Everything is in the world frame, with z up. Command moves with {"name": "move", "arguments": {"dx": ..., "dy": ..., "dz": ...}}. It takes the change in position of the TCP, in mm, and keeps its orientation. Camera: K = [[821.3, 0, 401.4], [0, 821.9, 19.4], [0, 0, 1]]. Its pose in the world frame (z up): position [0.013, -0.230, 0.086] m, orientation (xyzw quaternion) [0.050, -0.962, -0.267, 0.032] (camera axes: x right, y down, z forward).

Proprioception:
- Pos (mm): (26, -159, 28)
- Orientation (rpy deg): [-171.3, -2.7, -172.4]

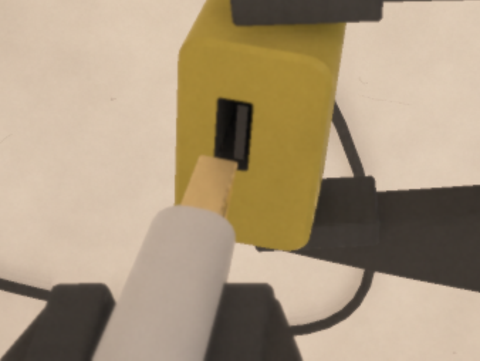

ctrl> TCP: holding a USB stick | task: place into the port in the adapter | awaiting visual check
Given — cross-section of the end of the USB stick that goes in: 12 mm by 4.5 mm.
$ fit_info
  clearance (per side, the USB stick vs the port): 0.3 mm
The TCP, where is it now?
(26, -159, 28)
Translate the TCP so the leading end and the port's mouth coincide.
{"name": "move", "arguments": {"dx": 0, "dy": 3, "dz": -15}}
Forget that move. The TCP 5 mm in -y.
{"name": "move", "arguments": {"dx": 0, "dy": -5, "dz": 0}}
